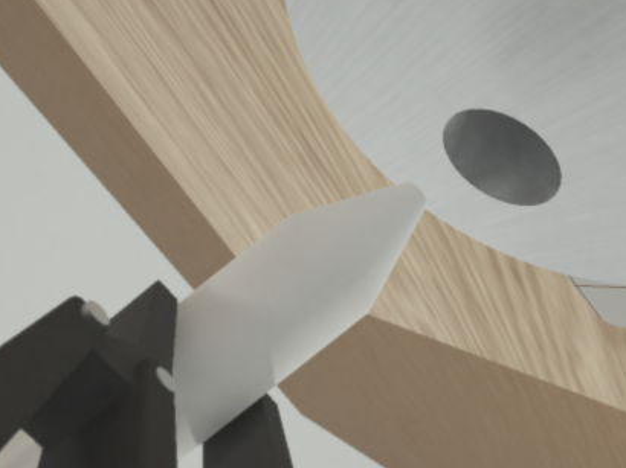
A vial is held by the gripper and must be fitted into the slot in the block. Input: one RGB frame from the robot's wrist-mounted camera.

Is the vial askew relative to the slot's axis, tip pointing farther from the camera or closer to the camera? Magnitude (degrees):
closer, 7°

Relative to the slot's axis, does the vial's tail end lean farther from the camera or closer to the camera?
farther

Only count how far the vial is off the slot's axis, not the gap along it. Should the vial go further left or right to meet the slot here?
right

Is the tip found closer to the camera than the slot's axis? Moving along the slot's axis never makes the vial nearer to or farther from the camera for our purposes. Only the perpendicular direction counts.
yes

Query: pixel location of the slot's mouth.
(498, 159)

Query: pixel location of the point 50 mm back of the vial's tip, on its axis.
(243, 330)

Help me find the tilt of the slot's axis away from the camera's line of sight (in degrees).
56°

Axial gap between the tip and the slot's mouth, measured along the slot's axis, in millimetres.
22.7 mm

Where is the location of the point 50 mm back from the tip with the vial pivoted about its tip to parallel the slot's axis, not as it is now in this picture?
(271, 354)
